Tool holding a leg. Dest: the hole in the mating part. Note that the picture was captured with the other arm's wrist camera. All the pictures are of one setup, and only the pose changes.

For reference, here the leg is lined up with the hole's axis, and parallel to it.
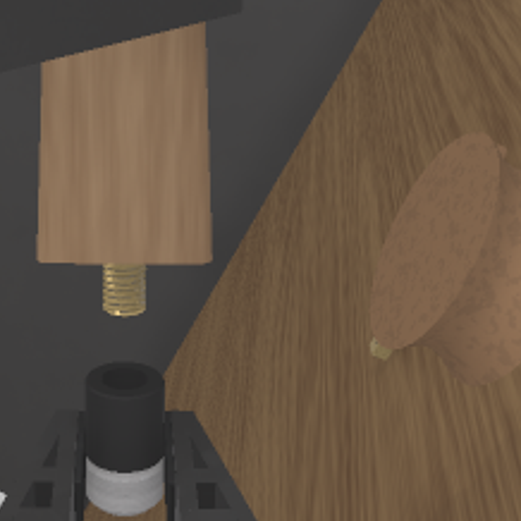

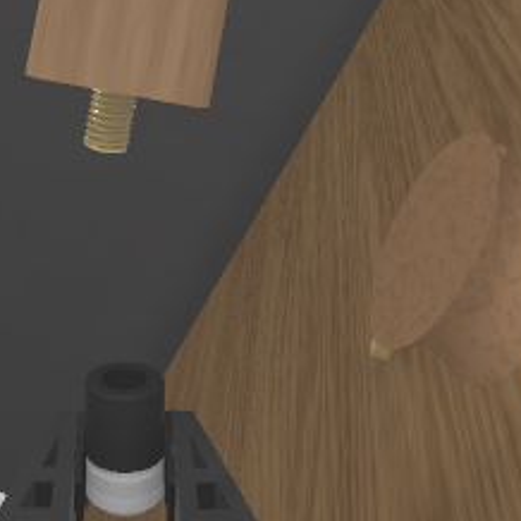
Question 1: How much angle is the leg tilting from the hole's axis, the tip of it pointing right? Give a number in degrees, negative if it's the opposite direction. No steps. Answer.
-10

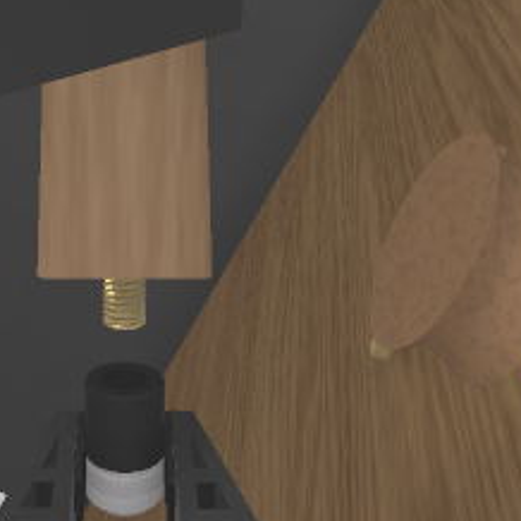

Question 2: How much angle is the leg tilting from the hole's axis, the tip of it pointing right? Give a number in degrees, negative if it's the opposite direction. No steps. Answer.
0

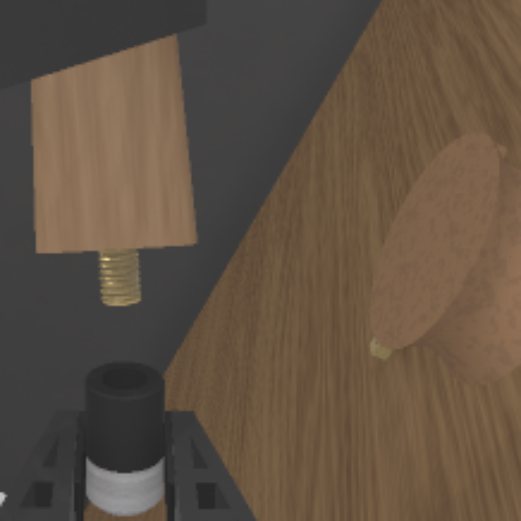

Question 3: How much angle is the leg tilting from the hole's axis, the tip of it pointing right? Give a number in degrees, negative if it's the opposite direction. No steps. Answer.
4

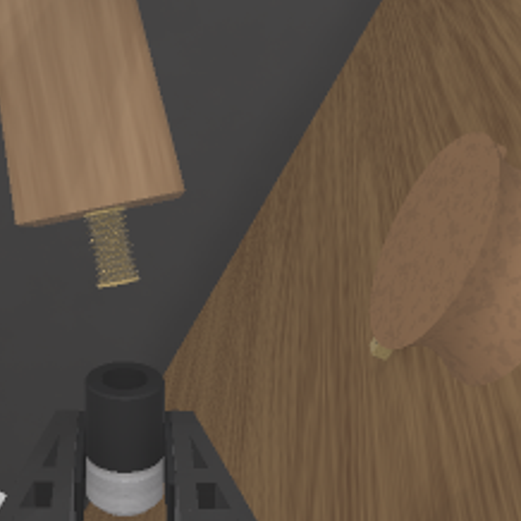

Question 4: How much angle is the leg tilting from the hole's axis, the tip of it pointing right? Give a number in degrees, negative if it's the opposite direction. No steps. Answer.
11

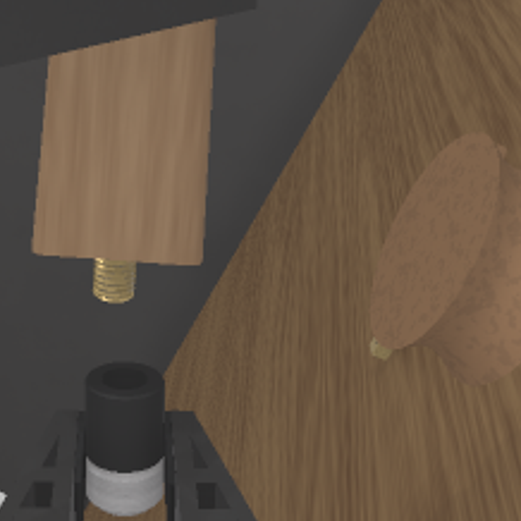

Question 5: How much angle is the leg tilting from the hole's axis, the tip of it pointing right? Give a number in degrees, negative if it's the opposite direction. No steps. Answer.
-4

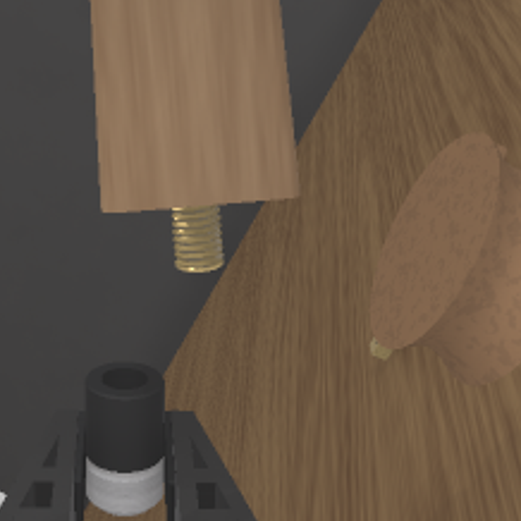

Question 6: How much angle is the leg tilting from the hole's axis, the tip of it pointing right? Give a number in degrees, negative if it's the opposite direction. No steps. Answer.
5

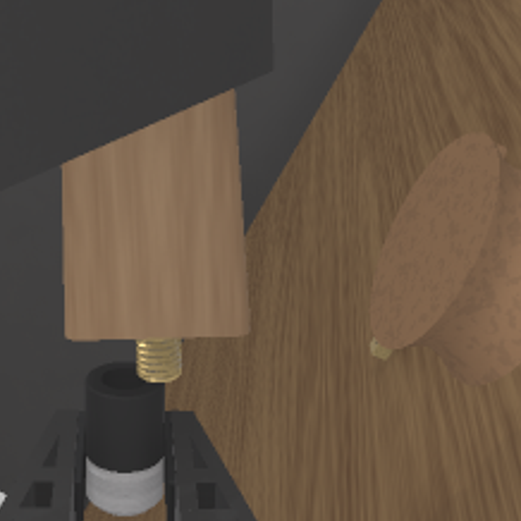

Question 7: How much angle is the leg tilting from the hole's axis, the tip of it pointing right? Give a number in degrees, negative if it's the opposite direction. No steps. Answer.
3
